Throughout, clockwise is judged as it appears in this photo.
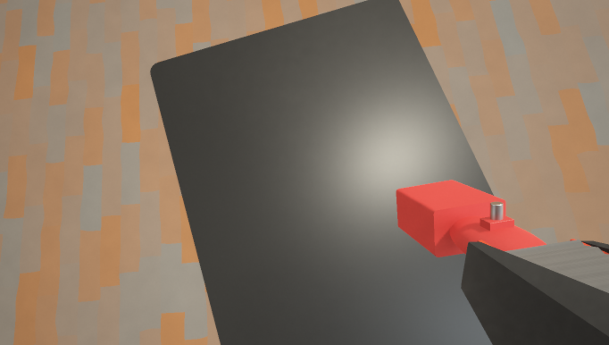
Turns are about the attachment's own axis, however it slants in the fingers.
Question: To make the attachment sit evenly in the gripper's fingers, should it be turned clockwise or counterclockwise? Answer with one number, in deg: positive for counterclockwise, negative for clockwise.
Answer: -9
